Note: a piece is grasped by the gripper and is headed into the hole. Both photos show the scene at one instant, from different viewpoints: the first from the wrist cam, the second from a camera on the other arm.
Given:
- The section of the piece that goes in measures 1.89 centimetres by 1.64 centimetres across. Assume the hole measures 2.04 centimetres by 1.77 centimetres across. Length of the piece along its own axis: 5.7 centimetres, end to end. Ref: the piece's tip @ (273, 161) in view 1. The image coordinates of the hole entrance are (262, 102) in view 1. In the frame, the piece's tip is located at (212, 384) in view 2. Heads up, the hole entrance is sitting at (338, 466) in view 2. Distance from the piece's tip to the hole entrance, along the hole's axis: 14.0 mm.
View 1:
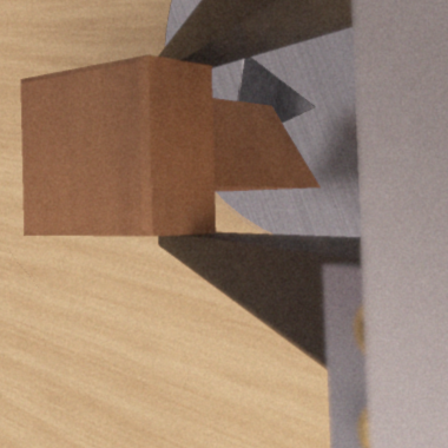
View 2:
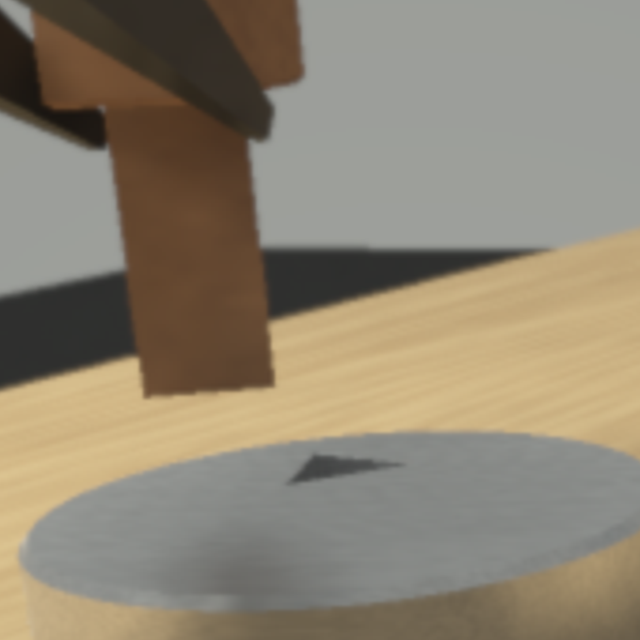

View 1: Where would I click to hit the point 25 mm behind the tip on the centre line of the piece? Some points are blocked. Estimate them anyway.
(199, 157)

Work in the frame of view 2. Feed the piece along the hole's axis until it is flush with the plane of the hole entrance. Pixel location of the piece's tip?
(224, 479)

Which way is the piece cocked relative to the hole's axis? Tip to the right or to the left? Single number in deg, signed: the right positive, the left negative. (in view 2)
0

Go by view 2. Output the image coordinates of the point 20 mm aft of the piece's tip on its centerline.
(195, 242)

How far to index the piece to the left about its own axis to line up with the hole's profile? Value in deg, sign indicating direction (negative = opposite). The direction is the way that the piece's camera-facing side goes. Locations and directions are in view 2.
-19

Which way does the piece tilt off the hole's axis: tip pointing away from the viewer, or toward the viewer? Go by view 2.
Away

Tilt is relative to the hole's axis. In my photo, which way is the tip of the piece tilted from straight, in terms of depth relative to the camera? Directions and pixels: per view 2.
Away from the camera

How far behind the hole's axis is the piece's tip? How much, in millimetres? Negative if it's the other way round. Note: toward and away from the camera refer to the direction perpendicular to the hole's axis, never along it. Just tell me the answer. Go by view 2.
-1.1

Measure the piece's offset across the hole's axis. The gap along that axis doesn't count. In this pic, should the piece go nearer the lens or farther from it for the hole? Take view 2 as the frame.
Farther

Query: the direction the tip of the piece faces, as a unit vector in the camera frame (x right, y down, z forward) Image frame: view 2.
[0.08, 0.90, 0.42]

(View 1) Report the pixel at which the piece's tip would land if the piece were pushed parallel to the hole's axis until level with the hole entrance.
(310, 161)

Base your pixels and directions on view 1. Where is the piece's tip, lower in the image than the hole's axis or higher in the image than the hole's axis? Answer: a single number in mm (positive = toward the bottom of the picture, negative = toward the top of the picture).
+12.0

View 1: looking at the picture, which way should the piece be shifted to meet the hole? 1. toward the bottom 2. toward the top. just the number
2
